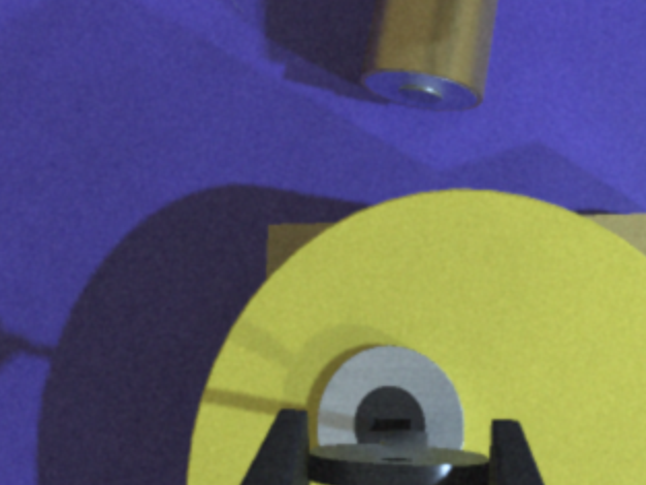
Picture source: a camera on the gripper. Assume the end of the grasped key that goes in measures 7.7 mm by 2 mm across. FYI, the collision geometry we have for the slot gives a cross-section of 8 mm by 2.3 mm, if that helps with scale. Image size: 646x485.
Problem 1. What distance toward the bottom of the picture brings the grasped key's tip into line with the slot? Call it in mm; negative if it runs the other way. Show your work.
Tip at [407, 436], slot at [389, 425]
Gap along the axis ≈ 4.6 mm
Pushed straight in, it lands at [410, 434]
Its miss has a component of 8.6 px toward the bottom of the picture
Scale that way ≈ 5.91 px/mm
Offset = 8.6 / 5.91 = 1.5 mm
=> -1.5
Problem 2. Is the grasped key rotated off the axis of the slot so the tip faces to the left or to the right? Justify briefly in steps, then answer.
Tip at [407, 436]
50 mm back along its center line: [397, 470]
If it were straight, that would be at [348, 474]
The difference has a component of 48.5 px to the right
At about 7.78 px/mm, that's 48.5 / 7.78 = 6.2 mm
Its tail end leans asin(6.2 / 50) = 7° that way, so its tip points to the left
=> left
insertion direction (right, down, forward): [0.18, 0.35, 0.92]
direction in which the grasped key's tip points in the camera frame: [0.06, 0.36, 0.93]
